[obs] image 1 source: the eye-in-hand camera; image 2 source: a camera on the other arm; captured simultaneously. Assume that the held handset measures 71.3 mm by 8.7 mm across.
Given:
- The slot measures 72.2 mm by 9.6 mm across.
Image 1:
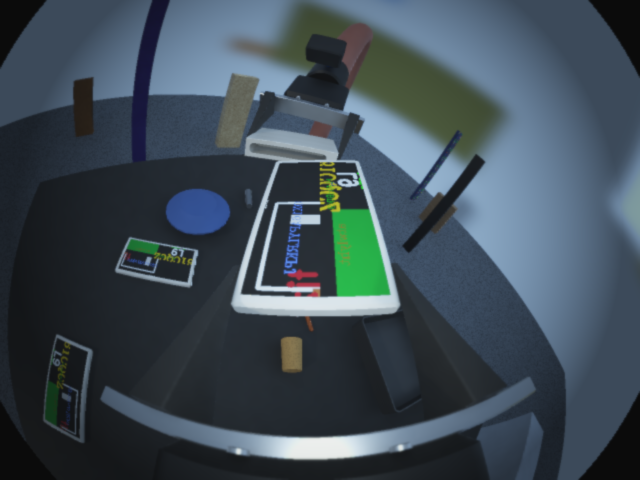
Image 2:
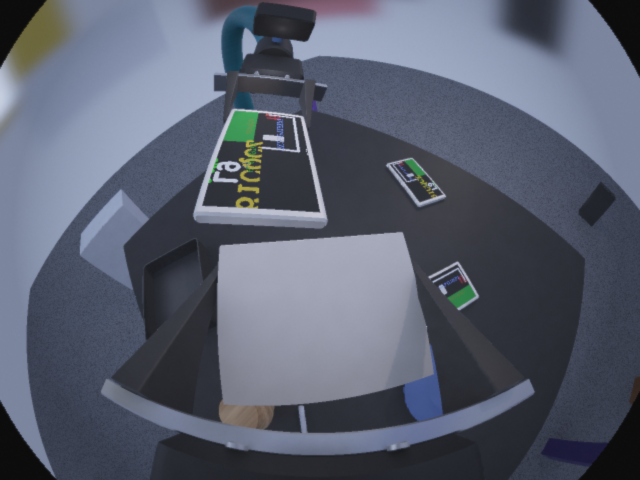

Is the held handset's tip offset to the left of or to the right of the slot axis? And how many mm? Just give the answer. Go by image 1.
Right, 27.1 mm

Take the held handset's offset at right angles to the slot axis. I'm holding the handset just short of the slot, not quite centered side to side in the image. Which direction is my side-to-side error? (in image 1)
Rightward.

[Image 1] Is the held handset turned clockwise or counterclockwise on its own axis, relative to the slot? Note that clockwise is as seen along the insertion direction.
Counterclockwise

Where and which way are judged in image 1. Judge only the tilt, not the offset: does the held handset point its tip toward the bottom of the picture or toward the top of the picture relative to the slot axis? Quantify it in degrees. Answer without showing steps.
Up, 9 degrees

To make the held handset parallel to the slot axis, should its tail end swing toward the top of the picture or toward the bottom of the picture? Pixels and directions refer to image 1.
Up

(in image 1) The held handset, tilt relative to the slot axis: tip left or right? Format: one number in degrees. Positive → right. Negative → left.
1

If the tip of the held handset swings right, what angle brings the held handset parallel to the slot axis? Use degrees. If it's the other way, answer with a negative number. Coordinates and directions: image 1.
-1

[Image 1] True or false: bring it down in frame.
False

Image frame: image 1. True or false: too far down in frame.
True
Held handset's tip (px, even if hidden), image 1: [317, 164]
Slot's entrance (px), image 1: [287, 152]
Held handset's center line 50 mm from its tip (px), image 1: [316, 196]
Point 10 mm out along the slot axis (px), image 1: [286, 155]
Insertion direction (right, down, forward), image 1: [-0.01, -0.57, 0.82]
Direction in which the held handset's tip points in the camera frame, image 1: [0.01, -0.69, 0.73]
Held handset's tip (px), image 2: [261, 221]
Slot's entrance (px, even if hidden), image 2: [319, 246]
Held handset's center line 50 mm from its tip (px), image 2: [263, 164]
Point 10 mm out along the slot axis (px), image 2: [316, 228]
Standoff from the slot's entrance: 16.2 mm
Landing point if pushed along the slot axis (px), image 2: [260, 251]
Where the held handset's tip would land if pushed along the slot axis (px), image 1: [317, 159]

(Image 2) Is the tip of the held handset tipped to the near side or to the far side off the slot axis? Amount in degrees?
Near side, 9 degrees

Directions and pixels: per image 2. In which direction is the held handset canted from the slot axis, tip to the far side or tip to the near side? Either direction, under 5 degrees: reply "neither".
Near side
